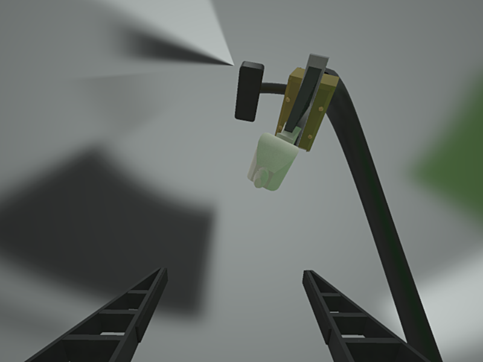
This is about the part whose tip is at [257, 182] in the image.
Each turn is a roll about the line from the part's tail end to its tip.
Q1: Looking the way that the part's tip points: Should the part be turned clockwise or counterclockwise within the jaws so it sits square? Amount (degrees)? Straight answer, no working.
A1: 8° clockwise

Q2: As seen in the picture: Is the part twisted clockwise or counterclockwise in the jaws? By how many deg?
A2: 8° clockwise
